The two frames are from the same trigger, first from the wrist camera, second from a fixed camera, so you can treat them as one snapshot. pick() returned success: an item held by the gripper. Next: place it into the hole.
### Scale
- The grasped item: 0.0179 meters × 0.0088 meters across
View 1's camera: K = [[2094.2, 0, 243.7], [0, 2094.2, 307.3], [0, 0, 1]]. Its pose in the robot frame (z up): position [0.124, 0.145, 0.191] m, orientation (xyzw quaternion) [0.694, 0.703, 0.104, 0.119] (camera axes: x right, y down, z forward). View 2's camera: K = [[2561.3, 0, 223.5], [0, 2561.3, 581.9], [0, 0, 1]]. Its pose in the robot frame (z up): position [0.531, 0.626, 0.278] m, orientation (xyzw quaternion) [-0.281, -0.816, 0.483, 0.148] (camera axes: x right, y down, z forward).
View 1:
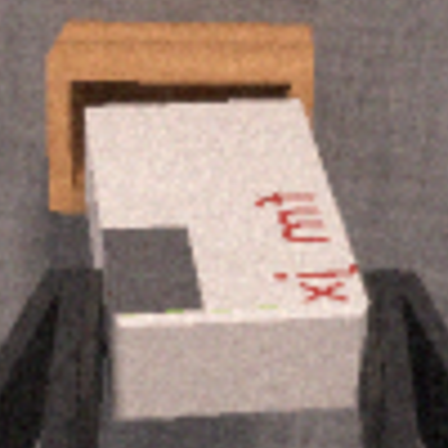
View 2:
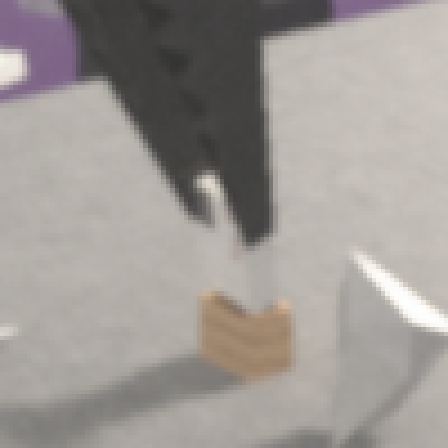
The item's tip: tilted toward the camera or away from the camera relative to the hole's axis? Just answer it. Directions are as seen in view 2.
away

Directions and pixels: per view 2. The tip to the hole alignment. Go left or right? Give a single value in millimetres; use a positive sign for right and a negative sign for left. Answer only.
-0.4

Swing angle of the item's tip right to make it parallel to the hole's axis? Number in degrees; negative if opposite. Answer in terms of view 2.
-5.7

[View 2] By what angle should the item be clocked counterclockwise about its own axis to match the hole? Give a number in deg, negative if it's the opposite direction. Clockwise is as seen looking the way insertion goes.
0.0

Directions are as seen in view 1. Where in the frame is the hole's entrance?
[179, 137]

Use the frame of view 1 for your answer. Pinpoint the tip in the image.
[191, 147]

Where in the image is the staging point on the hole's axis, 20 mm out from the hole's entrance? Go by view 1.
[166, 199]

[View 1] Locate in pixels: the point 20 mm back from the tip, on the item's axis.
[219, 269]

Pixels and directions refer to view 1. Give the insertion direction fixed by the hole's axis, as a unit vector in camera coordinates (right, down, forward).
[0.02, -0.31, 0.95]

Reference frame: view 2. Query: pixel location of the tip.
[246, 294]

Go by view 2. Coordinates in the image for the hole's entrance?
[244, 301]

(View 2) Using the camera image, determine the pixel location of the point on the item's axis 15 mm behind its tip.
[239, 248]

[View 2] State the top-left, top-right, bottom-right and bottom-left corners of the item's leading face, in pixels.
[214, 287], [237, 274], [278, 301], [254, 315]

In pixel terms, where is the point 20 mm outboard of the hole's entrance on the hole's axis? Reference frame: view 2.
[242, 228]

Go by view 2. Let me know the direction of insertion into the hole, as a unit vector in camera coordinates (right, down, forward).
[0.03, 0.87, 0.49]

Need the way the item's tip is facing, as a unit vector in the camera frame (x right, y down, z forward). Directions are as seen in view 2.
[0.13, 0.71, 0.70]

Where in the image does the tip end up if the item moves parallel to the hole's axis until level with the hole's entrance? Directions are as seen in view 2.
[246, 302]

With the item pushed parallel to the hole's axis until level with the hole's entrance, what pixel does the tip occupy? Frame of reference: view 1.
[192, 141]

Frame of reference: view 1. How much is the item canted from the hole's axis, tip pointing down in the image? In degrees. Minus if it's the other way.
-13.7

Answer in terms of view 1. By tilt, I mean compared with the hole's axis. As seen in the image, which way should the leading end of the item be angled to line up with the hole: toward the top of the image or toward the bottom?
bottom

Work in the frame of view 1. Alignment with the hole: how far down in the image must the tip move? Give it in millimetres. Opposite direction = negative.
-0.3
